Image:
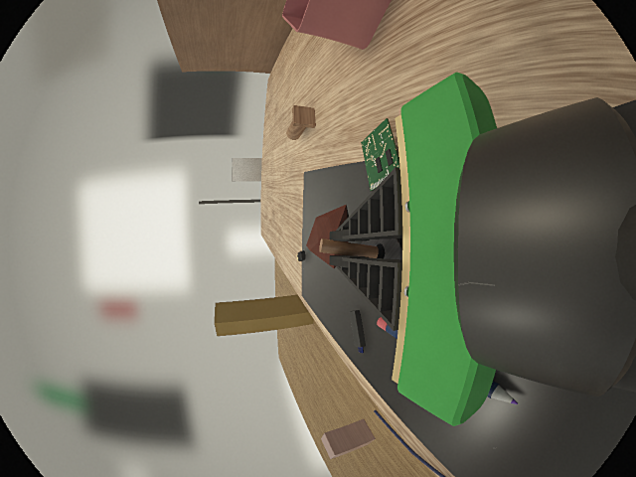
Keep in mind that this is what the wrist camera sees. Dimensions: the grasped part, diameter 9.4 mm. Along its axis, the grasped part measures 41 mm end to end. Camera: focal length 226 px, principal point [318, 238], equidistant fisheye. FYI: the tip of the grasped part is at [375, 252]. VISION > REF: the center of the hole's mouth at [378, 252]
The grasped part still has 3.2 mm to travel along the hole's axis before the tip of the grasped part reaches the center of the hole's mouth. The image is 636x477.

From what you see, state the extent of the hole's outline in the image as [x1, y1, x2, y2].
[374, 243, 384, 260]

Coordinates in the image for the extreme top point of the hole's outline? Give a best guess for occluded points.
[378, 243]

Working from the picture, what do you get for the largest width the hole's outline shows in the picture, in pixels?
17

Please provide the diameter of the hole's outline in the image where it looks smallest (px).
10

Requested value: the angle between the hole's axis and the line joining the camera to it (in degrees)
53

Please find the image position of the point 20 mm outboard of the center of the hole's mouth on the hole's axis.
[355, 254]

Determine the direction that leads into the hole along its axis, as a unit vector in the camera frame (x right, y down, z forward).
[0.93, -0.05, 0.37]

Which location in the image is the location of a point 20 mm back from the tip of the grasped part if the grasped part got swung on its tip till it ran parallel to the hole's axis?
[351, 255]

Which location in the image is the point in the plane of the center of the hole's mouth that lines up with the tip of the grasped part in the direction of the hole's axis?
[378, 252]

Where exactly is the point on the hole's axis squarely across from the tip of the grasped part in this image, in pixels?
[375, 252]

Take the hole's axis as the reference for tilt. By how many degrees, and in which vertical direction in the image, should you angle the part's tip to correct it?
12° up

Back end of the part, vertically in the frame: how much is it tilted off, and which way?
12°, up

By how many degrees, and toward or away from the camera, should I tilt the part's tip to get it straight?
12 degrees, away from the camera.

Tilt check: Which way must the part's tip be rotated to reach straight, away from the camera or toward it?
The tip must be rotated 12° away from the camera.
